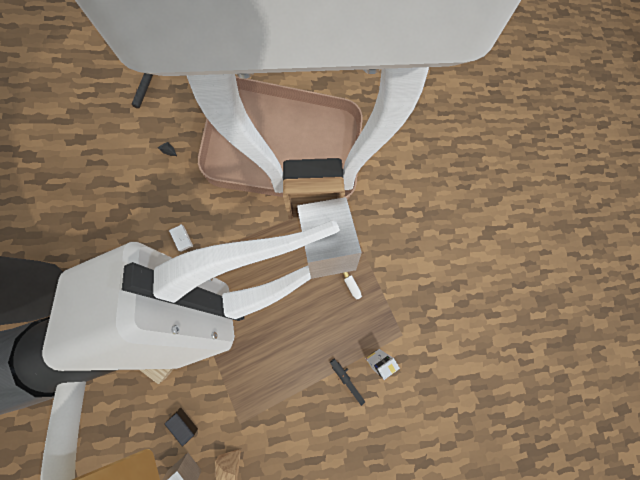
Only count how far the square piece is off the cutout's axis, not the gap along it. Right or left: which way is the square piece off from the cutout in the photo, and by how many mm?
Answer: Right, 4.7 mm
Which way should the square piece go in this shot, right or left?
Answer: It should go left.
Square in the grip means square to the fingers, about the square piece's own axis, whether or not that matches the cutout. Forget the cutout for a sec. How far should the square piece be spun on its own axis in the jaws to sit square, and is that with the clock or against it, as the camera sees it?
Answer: 14 degrees against the clock
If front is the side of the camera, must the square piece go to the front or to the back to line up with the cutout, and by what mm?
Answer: To the front, 4.0 mm.
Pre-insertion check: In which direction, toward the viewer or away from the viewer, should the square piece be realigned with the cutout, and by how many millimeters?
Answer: Toward the viewer, 4.0 mm
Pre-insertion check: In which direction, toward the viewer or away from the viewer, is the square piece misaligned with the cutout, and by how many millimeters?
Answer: Away from the viewer, 4.0 mm
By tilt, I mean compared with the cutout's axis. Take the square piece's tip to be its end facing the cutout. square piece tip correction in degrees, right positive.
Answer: 8
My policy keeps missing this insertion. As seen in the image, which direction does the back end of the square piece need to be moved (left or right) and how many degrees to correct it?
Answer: Left, 8 degrees
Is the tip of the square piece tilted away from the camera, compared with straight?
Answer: Yes
